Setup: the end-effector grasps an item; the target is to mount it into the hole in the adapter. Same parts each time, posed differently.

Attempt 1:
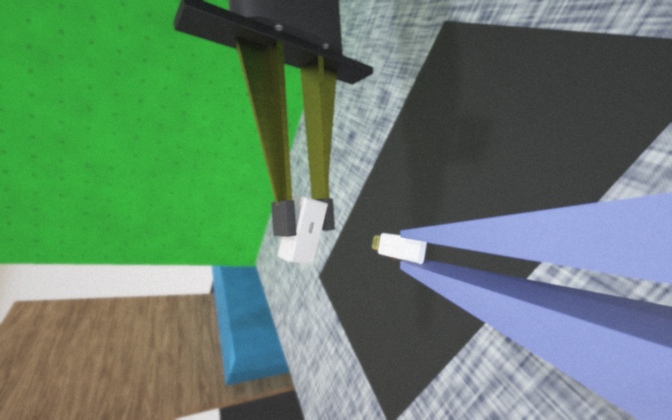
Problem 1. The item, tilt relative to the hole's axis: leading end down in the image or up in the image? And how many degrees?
down, 3°
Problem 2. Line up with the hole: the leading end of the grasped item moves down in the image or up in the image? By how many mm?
down, 1.7 mm
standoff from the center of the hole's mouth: 55.1 mm

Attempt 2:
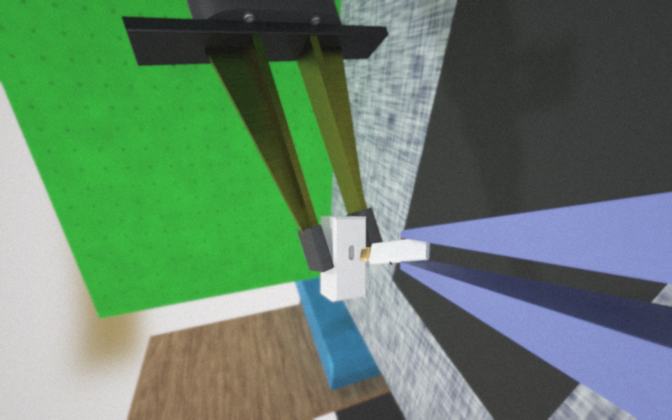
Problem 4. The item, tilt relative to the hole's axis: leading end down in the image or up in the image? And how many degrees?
down, 17°
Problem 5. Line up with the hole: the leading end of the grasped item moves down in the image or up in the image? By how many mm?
down, 0.3 mm
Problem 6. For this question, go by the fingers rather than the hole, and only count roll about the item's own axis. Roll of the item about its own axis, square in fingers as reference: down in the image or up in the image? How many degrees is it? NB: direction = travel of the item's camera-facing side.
up, 30°
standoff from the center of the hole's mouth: 11.2 mm

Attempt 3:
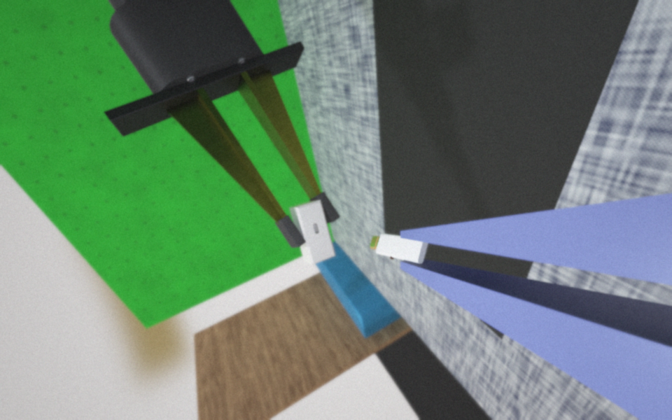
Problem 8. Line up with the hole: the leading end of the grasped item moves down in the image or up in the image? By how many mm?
up, 2.1 mm
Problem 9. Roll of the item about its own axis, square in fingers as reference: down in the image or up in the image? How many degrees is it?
up, 20°
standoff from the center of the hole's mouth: 64.2 mm

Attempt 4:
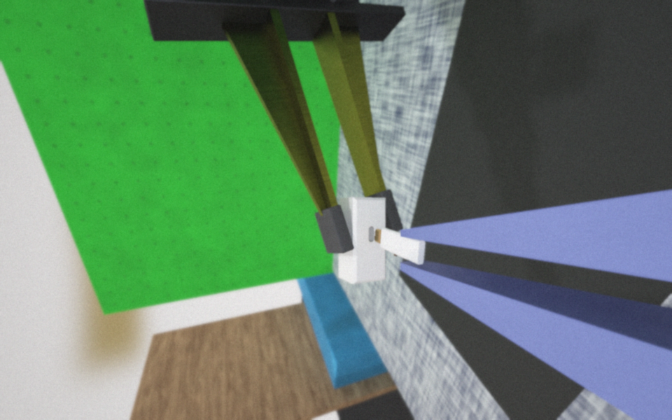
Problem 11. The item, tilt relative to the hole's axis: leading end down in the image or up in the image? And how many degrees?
up, 8°
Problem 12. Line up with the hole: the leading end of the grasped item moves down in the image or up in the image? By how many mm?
up, 0.1 mm
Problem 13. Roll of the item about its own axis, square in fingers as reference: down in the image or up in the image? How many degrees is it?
0°
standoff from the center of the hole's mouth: 1.8 mm

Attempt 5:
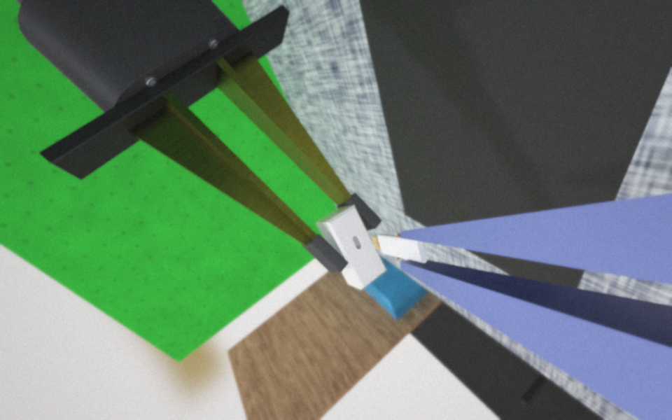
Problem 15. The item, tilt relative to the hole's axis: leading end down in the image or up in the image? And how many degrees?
up, 3°
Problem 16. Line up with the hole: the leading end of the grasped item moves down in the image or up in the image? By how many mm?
down, 1.0 mm
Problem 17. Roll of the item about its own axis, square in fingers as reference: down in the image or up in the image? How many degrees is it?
down, 19°
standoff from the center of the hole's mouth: 14.9 mm
